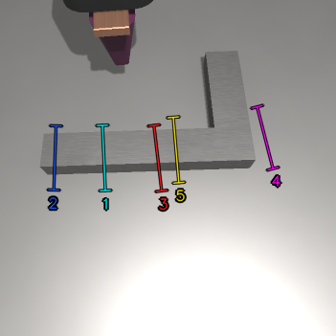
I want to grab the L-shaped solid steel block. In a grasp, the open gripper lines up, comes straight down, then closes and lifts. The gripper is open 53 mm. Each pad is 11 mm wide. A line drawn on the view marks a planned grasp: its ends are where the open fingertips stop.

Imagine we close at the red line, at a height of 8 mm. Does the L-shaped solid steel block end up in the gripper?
Yes.
